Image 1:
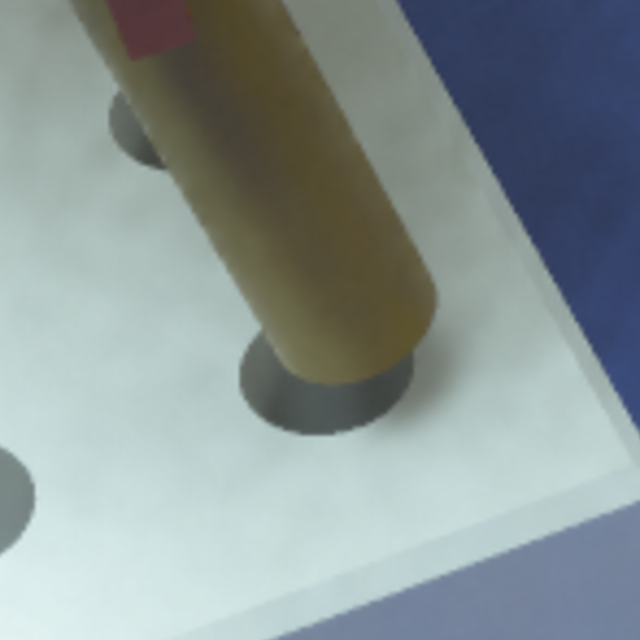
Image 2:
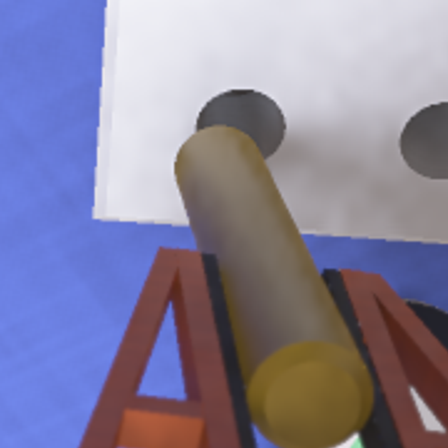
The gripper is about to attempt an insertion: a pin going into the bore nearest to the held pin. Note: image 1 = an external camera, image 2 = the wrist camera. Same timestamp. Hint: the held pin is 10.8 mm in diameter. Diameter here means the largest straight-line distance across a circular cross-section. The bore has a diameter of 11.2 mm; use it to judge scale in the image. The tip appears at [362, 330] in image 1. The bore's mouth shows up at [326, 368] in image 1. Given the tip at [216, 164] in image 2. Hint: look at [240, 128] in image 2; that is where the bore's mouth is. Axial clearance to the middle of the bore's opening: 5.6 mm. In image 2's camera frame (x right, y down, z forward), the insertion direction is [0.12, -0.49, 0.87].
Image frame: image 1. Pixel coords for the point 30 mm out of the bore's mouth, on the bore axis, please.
[253, 36]
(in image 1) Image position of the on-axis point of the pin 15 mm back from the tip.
[274, 174]
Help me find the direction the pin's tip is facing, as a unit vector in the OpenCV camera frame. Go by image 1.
[0.22, 0.57, 0.79]
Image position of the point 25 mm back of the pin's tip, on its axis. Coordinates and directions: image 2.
[246, 239]
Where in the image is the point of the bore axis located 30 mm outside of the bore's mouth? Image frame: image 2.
[252, 261]
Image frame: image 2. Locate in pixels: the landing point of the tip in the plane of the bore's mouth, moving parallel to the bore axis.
[215, 141]
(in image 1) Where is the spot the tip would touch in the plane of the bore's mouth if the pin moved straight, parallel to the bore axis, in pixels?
[375, 388]
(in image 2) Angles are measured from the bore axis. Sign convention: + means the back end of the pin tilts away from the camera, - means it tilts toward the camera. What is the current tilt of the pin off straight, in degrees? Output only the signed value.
-11
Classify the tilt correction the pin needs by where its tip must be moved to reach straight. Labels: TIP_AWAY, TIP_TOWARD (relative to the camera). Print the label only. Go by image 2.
TIP_TOWARD
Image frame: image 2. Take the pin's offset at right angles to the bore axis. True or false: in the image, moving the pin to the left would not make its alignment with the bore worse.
False
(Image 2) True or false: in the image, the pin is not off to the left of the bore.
False
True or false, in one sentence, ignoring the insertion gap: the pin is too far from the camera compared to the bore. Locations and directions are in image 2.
True, it is too far from the camera.
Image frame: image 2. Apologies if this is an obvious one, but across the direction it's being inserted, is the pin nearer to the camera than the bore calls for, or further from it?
further
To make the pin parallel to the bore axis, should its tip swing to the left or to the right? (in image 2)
right
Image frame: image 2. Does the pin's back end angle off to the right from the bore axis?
yes
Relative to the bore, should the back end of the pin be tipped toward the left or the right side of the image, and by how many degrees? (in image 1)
Toward the right side, 12 degrees
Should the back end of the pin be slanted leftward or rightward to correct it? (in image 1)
It should be slanted rightward.
